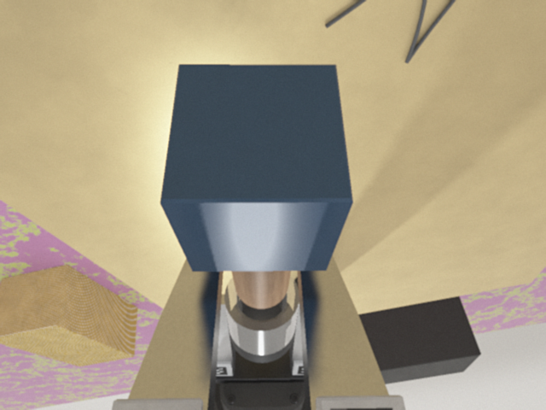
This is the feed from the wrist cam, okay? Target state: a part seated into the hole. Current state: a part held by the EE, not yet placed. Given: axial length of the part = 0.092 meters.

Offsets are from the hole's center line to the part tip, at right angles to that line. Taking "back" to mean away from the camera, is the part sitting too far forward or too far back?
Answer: too far forward
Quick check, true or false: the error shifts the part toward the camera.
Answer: True
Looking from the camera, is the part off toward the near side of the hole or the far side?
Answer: Near side
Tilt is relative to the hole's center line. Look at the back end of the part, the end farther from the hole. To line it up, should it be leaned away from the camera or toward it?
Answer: Away
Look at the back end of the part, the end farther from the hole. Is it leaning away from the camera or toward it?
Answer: Toward it
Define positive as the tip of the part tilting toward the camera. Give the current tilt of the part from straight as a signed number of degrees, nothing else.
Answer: -13
